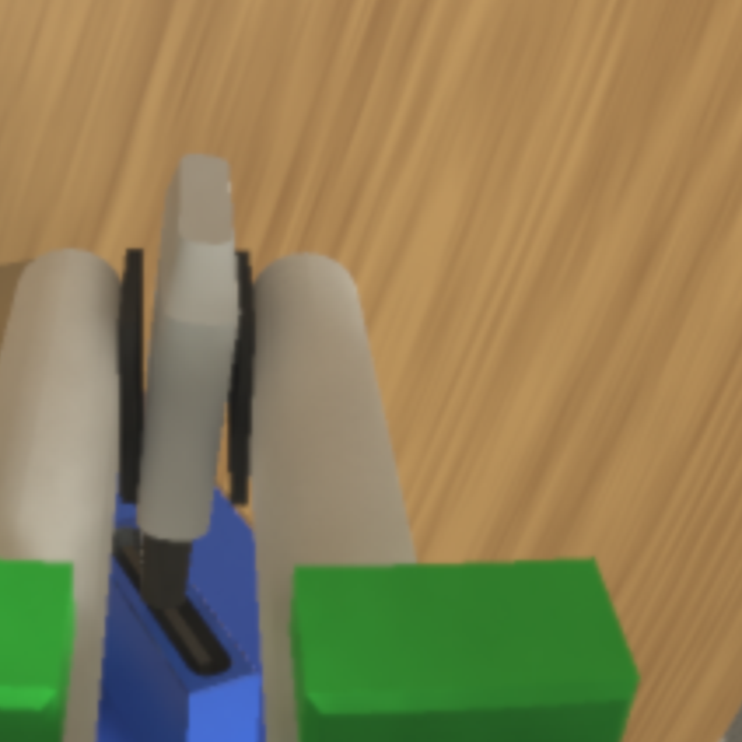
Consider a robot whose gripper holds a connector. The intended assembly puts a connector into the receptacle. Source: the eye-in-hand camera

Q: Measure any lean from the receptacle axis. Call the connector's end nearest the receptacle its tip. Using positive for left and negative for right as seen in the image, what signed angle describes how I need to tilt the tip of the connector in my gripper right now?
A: -5°
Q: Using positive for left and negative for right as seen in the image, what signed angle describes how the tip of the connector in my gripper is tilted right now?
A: 5°
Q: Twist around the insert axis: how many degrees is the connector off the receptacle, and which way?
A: 25°, clockwise
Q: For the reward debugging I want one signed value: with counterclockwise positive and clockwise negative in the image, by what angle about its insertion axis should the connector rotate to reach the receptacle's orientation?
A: 25°
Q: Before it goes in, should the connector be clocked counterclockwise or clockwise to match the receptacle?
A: counterclockwise
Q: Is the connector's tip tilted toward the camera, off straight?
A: Yes.
